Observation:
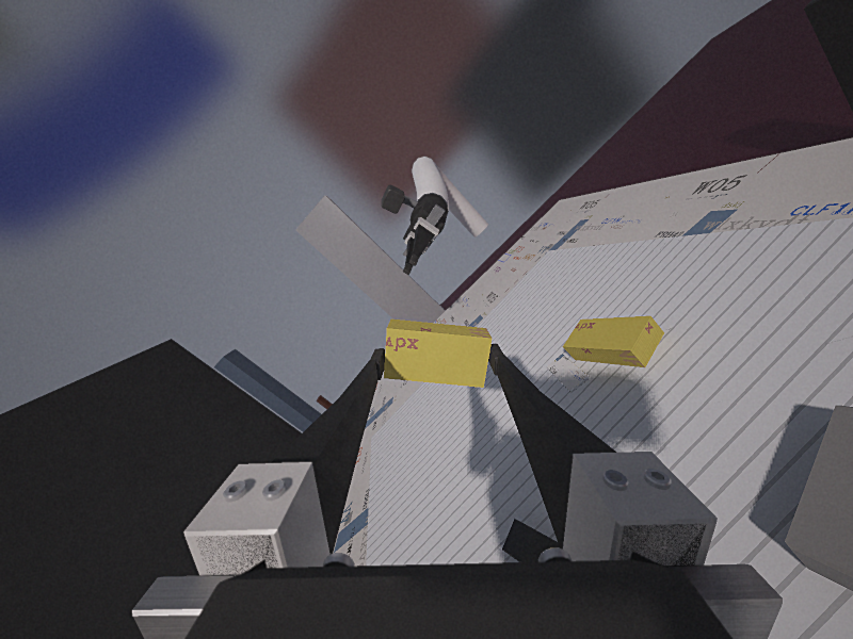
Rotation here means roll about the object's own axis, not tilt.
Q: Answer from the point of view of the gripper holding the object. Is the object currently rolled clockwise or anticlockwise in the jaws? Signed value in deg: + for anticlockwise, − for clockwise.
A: -8
